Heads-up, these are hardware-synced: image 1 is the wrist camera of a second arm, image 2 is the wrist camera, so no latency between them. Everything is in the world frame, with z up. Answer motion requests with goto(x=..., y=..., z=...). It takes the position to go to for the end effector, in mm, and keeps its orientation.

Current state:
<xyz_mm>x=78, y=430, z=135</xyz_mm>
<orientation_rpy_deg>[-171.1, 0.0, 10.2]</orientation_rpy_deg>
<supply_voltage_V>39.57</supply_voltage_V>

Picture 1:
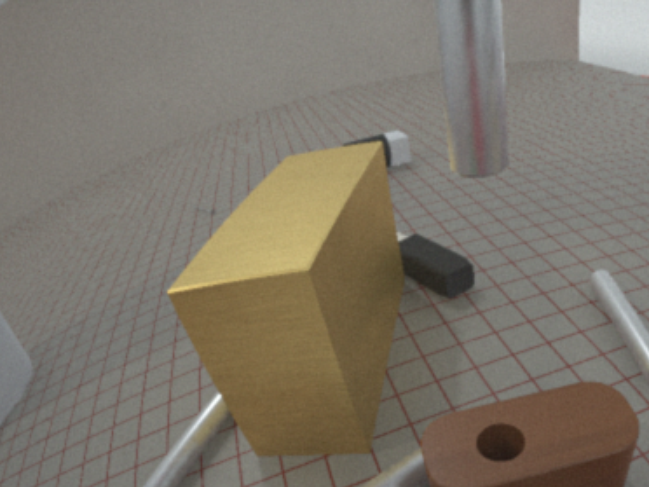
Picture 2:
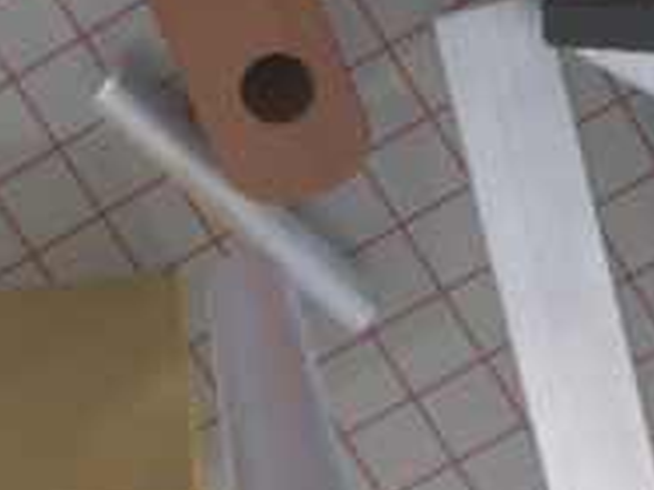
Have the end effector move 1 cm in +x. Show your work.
Now at x=78, y=430, z=135
Move by x=10, y=0, z=0
x: 78 + 10 = 88
y: 430 + 0 = 430
z: 135 + 0 = 135
Answer: goto(x=88, y=430, z=135)
